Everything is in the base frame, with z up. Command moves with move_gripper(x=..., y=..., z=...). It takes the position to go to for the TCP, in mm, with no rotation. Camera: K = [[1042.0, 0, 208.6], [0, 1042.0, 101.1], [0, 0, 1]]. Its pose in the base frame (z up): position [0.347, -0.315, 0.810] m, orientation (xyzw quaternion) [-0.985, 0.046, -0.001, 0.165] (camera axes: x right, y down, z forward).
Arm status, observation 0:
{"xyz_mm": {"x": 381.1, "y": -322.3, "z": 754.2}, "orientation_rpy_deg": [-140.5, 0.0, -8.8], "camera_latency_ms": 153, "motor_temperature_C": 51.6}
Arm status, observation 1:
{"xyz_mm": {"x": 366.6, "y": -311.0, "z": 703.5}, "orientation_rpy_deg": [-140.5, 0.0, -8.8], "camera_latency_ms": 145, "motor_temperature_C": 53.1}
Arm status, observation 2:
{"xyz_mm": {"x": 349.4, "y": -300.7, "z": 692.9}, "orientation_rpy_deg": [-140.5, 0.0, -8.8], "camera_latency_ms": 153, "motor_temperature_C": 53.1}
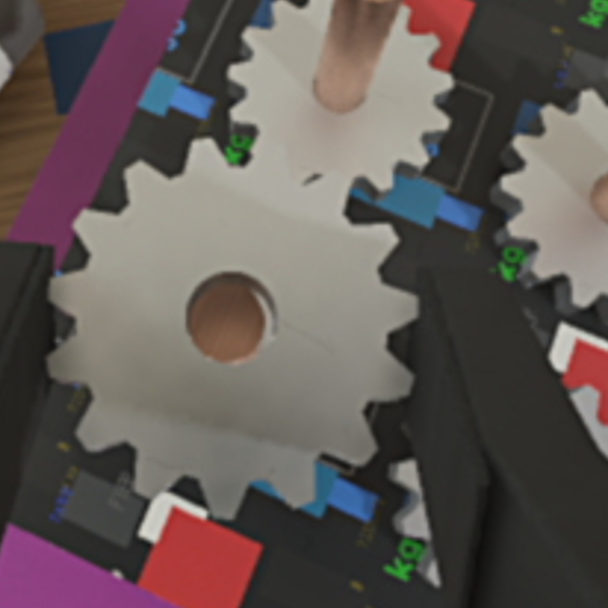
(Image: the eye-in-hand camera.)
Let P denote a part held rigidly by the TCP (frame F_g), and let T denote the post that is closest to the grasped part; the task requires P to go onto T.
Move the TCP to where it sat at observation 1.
move_gripper(x=366.6, y=-311.0, z=703.5)
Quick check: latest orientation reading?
[-140.5, 0.0, -8.8]
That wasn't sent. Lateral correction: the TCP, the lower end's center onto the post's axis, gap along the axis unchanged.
move_gripper(x=349.0, y=-299.2, z=692.9)
